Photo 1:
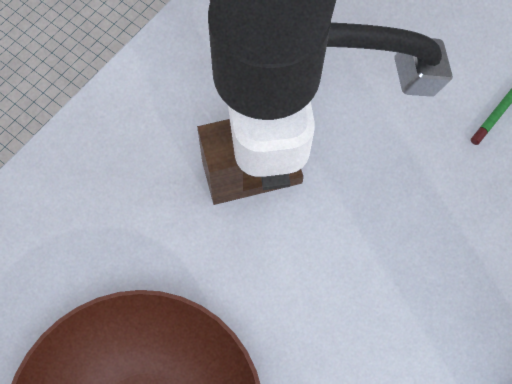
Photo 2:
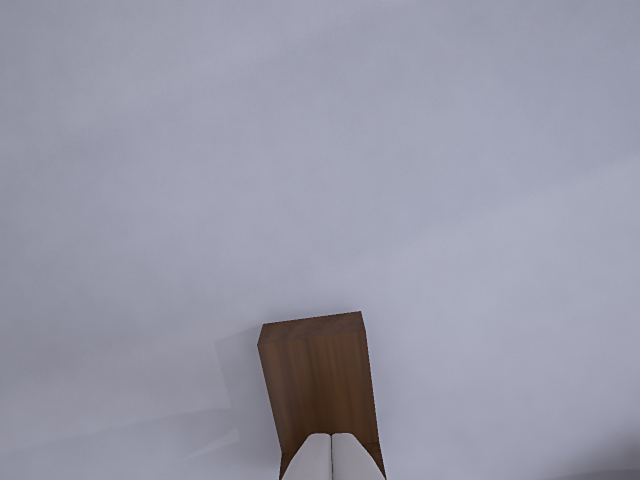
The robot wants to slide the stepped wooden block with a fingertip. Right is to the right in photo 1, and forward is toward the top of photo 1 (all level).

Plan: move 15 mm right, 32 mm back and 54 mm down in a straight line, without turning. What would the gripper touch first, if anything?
The stepped wooden block
